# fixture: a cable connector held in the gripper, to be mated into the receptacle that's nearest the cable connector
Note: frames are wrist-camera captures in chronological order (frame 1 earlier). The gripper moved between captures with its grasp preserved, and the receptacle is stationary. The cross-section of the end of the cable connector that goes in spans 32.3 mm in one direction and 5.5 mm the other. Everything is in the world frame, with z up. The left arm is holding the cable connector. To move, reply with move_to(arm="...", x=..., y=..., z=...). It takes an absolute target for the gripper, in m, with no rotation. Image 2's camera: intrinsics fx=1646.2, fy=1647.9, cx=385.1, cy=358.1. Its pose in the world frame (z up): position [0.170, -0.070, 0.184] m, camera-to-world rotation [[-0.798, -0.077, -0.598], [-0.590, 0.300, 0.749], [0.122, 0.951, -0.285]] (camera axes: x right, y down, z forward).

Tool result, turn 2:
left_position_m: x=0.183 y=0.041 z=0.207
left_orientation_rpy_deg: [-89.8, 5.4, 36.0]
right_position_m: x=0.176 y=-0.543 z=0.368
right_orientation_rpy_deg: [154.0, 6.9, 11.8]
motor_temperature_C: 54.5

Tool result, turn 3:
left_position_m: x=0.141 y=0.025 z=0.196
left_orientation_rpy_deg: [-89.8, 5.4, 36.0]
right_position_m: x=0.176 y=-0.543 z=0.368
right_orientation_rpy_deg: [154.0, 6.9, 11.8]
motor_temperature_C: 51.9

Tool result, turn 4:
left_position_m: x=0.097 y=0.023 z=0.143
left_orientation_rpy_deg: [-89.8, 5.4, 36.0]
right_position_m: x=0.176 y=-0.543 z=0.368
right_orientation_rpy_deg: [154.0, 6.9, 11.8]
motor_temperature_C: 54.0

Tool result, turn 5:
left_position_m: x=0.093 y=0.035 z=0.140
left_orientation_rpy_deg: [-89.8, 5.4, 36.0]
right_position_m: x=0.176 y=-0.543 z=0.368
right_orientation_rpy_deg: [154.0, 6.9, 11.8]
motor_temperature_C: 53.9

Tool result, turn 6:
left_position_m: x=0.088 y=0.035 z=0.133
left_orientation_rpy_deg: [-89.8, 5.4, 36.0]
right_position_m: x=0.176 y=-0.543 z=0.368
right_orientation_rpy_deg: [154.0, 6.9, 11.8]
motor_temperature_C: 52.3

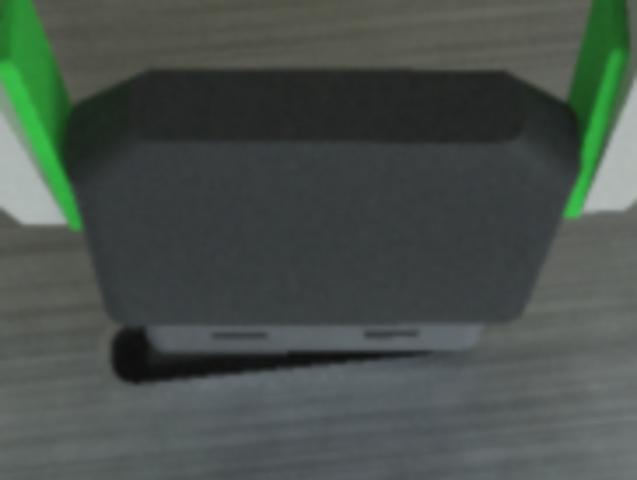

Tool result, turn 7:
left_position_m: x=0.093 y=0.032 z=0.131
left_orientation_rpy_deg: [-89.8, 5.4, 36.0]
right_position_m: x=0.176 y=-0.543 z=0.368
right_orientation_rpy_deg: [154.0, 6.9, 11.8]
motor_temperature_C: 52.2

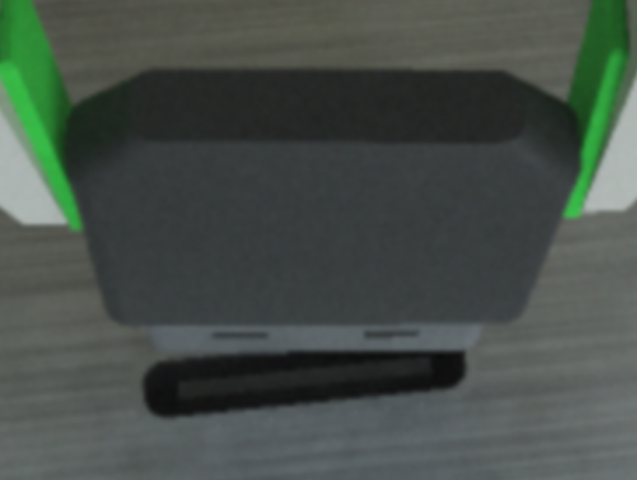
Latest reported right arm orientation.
[154.0, 6.9, 11.8]
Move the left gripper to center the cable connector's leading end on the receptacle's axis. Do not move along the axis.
move_to(arm="left", x=0.094, y=0.033, z=0.134)
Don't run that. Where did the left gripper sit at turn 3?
x=0.141 y=0.025 z=0.196
